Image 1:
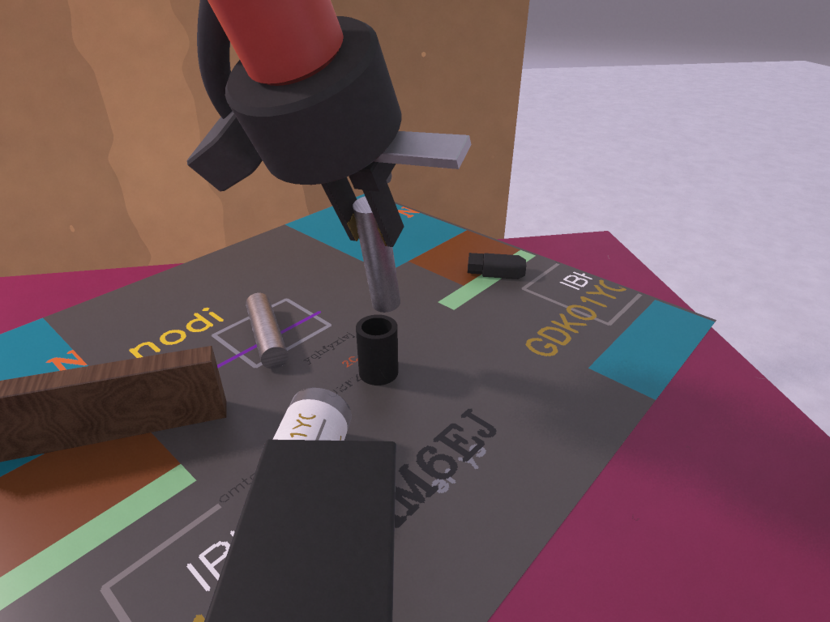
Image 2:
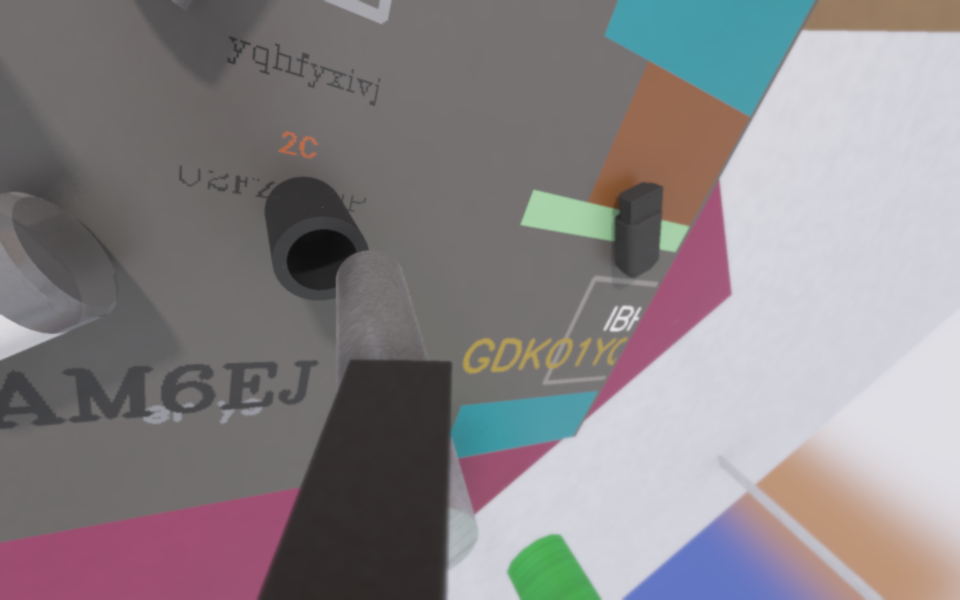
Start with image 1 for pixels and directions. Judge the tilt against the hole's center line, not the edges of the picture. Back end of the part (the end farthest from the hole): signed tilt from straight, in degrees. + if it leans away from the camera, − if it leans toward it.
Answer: -8°
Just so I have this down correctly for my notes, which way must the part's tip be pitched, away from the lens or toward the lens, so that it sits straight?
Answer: Toward
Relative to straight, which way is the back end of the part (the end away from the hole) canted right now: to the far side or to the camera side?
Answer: Camera side
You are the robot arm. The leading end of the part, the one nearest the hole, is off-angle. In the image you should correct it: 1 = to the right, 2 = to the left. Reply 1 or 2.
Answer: 2
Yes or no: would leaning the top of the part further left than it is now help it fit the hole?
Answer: no
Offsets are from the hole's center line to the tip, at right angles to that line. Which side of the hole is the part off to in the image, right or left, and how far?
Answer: Right, 6.7 mm
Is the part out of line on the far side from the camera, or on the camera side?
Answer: On the far side from the camera, 8.0 mm.
